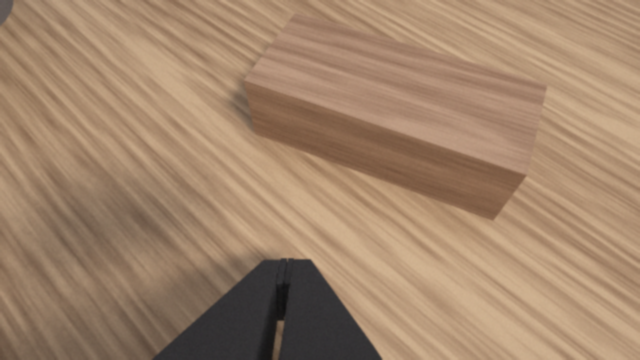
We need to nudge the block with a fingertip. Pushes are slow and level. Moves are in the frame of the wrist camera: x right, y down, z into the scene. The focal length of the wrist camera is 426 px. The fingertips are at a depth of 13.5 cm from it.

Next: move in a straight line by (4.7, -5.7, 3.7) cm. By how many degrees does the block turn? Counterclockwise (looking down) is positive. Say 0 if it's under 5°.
25

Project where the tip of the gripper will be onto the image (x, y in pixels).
(411, 112)

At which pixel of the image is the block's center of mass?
(389, 110)

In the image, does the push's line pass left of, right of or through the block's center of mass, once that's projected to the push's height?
Right of it

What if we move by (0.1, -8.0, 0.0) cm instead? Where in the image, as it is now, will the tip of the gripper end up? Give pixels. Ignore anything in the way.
(290, 21)

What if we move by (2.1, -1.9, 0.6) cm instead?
(354, 214)

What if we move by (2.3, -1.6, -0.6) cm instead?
(360, 228)

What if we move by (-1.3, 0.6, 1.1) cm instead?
(253, 285)

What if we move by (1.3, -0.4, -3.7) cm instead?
(330, 291)
